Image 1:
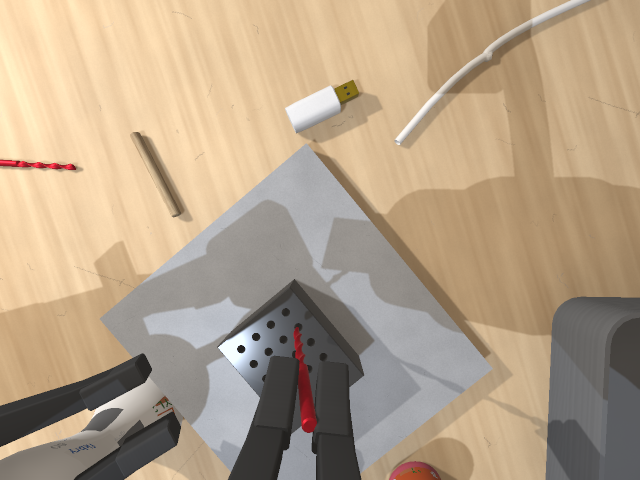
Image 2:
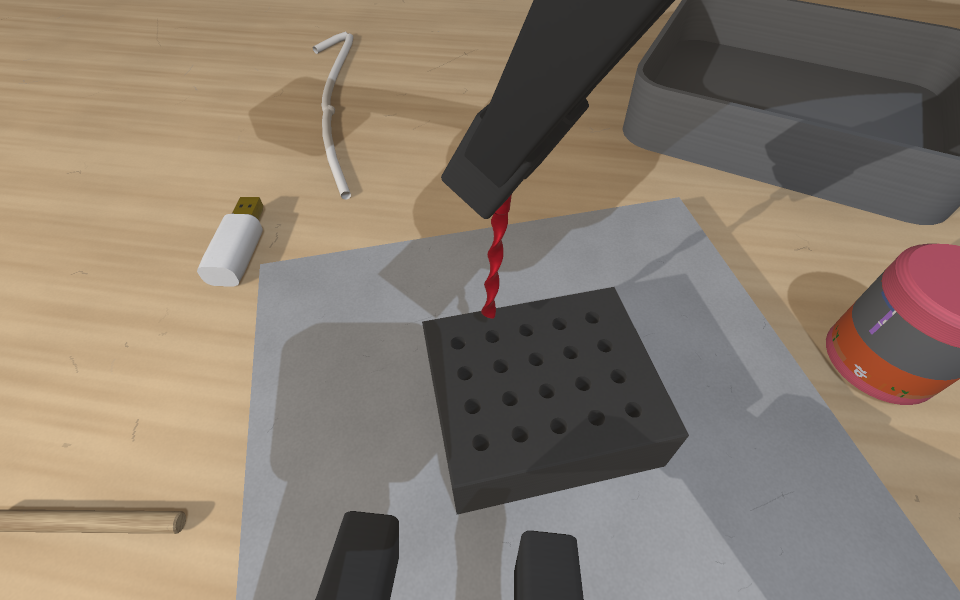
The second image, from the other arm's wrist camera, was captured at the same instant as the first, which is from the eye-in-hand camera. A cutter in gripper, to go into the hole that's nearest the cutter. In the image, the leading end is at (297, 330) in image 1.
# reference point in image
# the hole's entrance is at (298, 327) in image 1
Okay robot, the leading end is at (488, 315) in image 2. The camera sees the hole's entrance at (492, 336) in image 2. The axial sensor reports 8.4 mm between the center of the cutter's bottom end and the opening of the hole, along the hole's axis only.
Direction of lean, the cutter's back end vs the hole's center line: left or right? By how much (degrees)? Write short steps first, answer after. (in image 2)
Leading end at (488, 315)
30 mm back along its center line: (499, 218)
If it were straight, that would be at (488, 229)
The difference has a component of 11.3 px right
At about 4.75 px/mm, that's 11.3 / 4.75 = 2.4 mm
Its back end leans asin(2.4 / 30) = 5° that way, so its leading end points left
Answer: right, 5°

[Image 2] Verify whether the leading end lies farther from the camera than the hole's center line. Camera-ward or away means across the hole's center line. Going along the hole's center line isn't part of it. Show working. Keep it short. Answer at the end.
Image 2: leading end at (488, 315), hole at (492, 336)
Image 1: leading end at (297, 330), hole at (298, 327)
Let g be the gap along the axis, d the offset away from image 2's camera, and s the offset to the right in image 2
s ≈ -1.2 mm
In image 2 it looks 5.4 mm out along the axis: 0.56 g + 0.83 d + 0.01 s = 5.4
In image 1 it looks 1.5 mm out along the axis: 0.35 g - 0.61 d + 0.71 s = 1.5
Solving: g = 8.3 mm, d = 0.9 mm
Answer: yes

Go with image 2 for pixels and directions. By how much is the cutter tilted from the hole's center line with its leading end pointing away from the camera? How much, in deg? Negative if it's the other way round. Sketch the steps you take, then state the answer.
If it were straight, the cutter would be seen about 37° from end-on
It's seen about 44° from end-on
Its back end leans 44 - 37 = 7° farther from the camera, so its leading end points closer to the camera
Answer: -7

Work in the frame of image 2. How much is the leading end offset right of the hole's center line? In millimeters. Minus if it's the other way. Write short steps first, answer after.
Leading end at (488, 315), hole at (492, 336)
Gap along the axis ≈ 8.4 mm
Pushed straight in, it lands at (487, 333)
Its miss has a component of 4.6 px left
Scale that way ≈ 3.73 px/mm
Offset = 4.6 / 3.73 = 1.2 mm
Answer: -1.2

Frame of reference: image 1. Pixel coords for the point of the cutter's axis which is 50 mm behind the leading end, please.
(306, 403)

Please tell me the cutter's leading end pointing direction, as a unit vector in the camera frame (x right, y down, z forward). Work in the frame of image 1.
[-0.13, -0.05, 0.99]

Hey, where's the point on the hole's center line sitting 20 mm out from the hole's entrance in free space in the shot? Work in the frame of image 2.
(493, 288)

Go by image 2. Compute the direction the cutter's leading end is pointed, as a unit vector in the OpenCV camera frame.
[-0.07, 0.71, 0.70]

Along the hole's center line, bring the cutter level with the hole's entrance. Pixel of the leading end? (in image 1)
(298, 324)

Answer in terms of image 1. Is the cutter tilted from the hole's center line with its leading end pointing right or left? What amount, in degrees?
left, 8°

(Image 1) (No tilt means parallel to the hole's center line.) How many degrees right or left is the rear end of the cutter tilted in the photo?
8° right.
